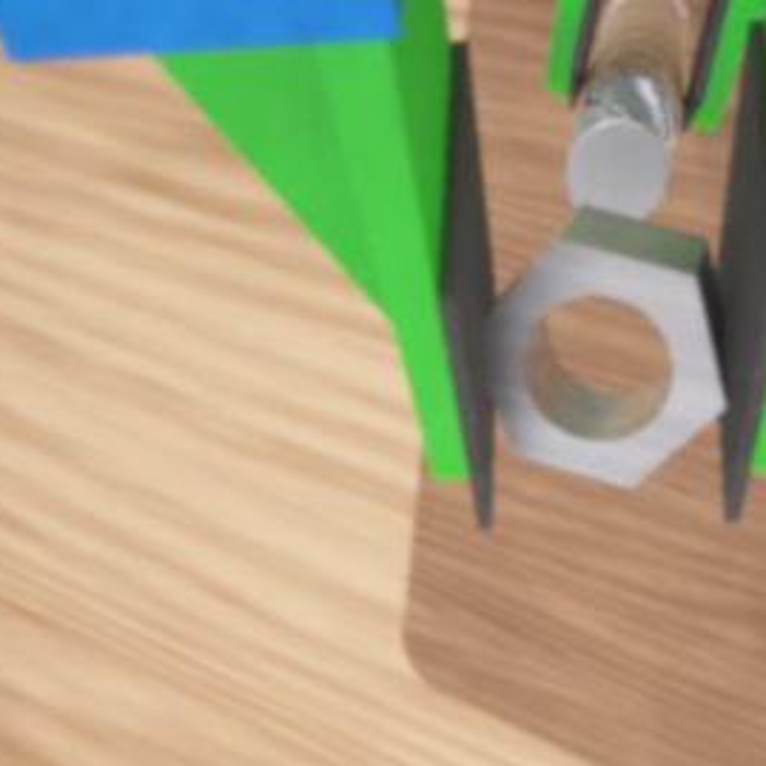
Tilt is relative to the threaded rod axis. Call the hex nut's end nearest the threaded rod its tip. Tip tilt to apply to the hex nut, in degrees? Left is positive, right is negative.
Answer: +6°
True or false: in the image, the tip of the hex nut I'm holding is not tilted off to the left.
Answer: True
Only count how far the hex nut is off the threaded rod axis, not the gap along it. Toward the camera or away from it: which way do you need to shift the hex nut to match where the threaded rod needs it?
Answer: Toward
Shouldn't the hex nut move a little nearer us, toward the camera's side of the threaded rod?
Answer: Yes
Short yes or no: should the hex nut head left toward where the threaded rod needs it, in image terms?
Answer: Yes
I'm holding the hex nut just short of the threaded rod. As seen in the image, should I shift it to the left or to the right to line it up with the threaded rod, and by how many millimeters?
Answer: To the left, 2 mm
